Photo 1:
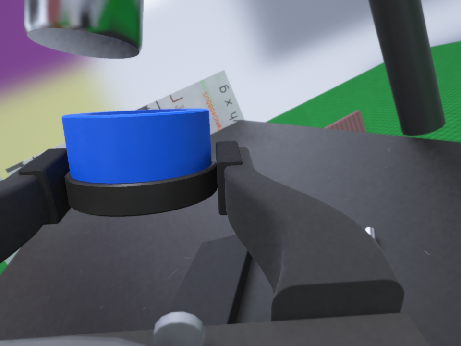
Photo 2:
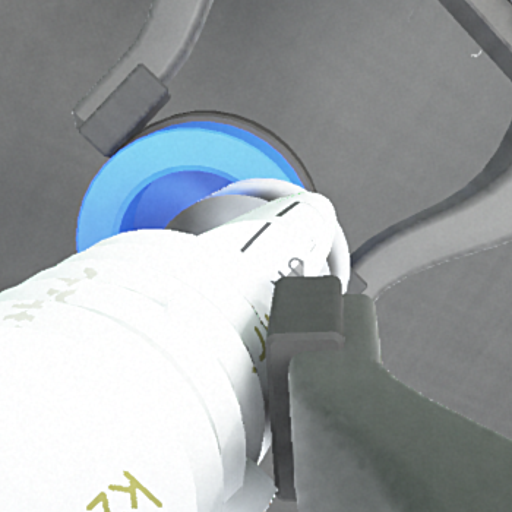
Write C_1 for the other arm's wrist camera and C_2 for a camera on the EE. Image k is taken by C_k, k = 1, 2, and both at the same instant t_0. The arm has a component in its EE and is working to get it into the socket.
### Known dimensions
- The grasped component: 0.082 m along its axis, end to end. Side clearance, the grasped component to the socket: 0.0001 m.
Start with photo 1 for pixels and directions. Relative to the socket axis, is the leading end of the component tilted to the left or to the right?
Left
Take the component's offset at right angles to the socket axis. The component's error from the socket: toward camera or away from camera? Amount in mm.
Toward camera, 7.6 mm.
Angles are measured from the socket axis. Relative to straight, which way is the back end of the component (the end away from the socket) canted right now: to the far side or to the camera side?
Far side
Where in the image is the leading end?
(86, 45)
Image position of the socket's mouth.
(139, 111)
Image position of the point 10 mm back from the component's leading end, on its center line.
(87, 2)
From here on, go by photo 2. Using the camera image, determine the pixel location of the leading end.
(267, 262)
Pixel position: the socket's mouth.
(194, 249)
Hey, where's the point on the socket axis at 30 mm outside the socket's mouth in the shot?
(166, 289)
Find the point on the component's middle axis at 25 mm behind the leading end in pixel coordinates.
(225, 303)
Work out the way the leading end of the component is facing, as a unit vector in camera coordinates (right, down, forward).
[0.14, -0.33, 0.93]
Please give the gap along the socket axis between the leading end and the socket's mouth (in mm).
16.6
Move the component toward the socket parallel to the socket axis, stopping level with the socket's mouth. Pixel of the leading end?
(273, 242)
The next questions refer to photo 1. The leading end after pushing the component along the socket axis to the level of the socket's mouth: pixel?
(95, 114)
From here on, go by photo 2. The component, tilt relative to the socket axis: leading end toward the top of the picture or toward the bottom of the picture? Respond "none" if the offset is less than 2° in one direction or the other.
none
